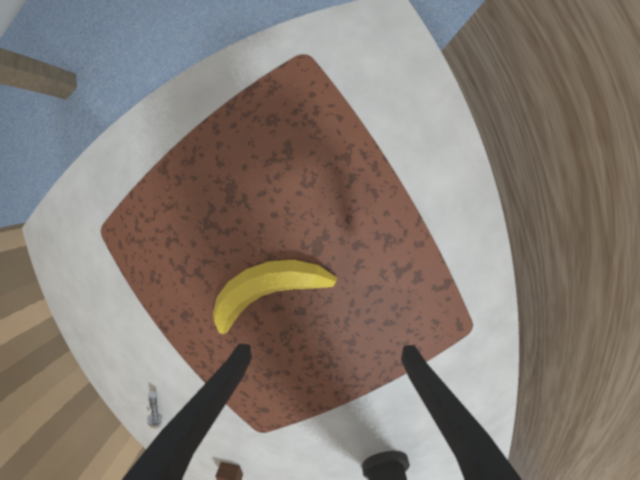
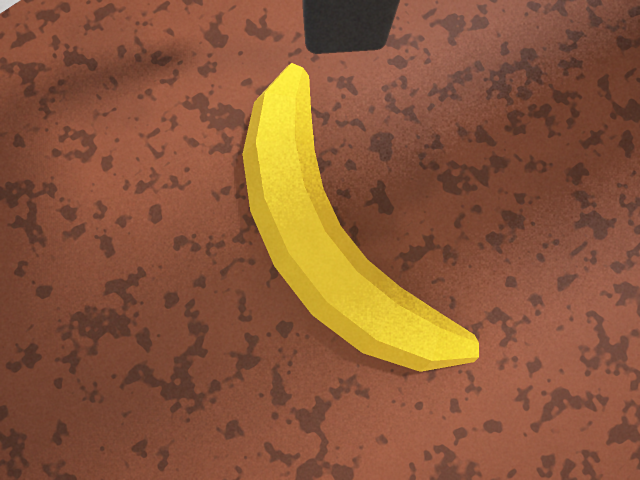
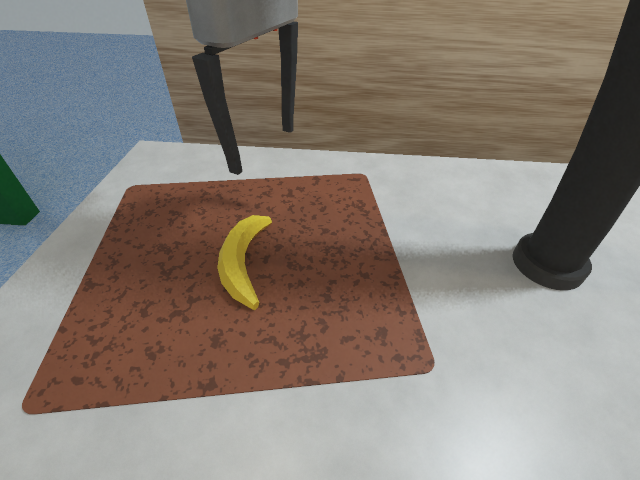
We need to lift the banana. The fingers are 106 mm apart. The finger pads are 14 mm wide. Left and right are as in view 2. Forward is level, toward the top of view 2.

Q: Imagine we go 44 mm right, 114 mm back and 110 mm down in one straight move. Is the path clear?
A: Yes.
